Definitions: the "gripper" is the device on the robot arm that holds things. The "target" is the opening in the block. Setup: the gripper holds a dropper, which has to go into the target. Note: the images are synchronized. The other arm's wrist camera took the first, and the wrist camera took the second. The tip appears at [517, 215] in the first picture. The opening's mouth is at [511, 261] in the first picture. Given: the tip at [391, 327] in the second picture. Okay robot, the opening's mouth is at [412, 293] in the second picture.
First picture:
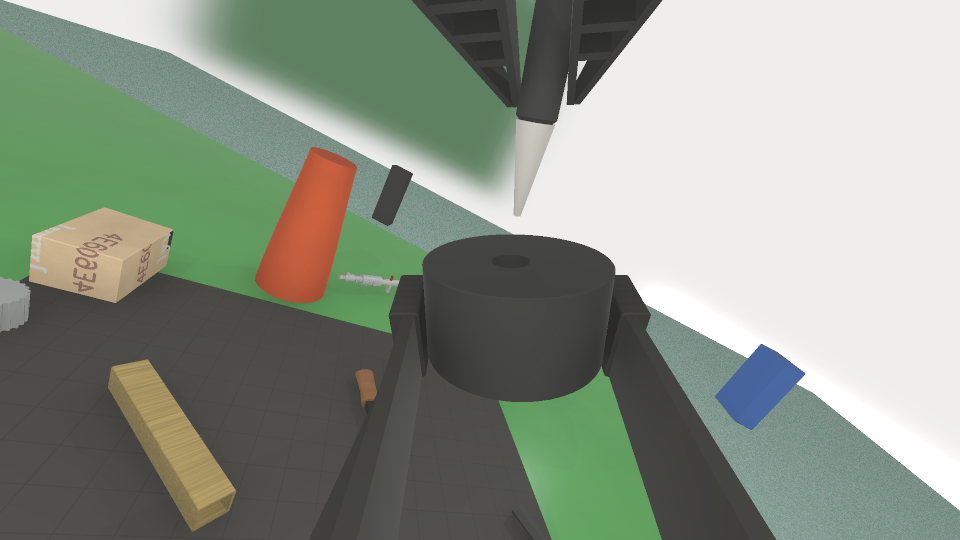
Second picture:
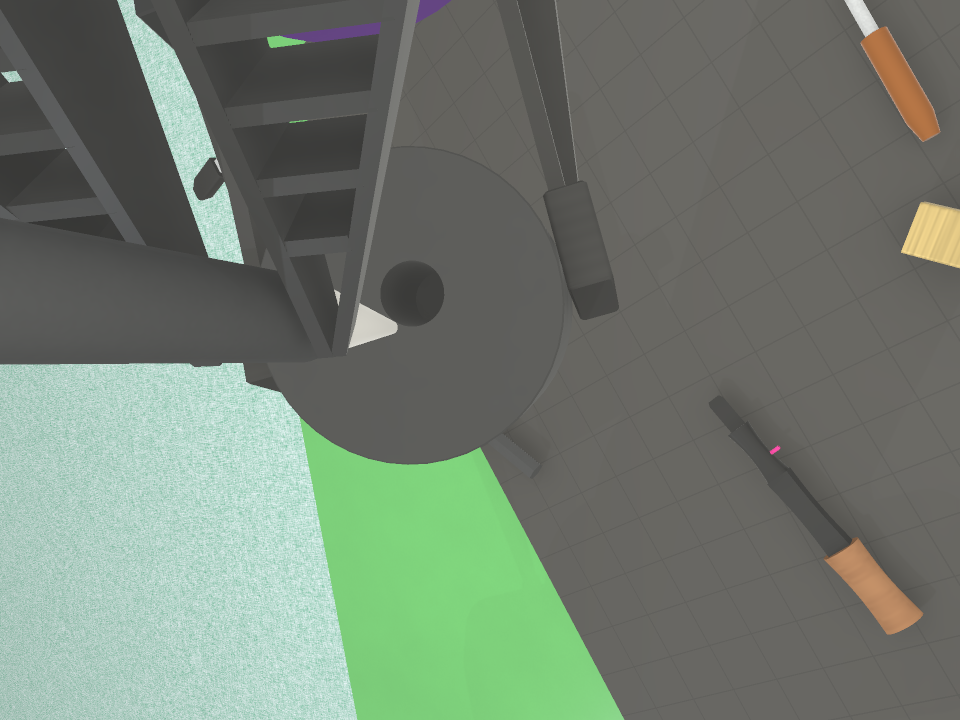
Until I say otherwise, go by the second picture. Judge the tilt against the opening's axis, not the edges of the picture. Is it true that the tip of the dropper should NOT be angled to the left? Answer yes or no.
no
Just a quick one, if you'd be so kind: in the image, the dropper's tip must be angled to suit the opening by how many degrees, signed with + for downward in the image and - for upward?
-2°
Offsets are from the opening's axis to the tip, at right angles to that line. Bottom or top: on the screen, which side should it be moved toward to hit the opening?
top
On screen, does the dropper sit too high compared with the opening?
No
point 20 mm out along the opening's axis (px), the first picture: [513, 190]
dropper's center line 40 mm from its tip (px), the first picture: [548, 56]
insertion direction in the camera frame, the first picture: [0.00, 0.92, 0.38]
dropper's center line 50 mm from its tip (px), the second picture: [166, 307]
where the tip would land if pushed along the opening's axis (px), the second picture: [411, 327]
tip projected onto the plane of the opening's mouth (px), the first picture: [515, 254]
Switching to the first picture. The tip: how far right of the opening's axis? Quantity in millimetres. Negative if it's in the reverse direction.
1
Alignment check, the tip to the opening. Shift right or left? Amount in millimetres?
left, 1 mm
